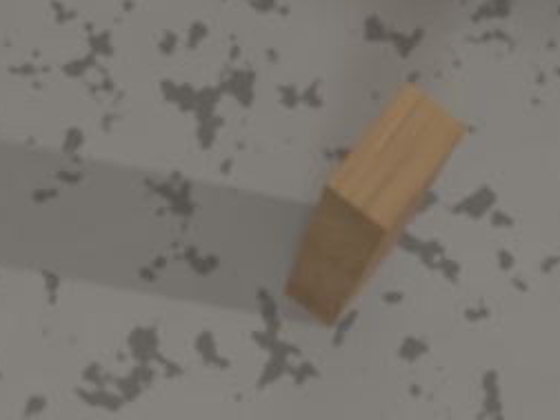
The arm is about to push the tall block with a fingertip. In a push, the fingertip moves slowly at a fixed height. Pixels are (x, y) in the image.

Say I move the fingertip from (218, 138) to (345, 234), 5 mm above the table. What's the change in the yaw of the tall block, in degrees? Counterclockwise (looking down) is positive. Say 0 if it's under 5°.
-39

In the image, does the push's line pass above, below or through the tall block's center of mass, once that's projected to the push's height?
Above it

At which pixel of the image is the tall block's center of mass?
(364, 219)

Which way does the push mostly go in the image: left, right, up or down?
right
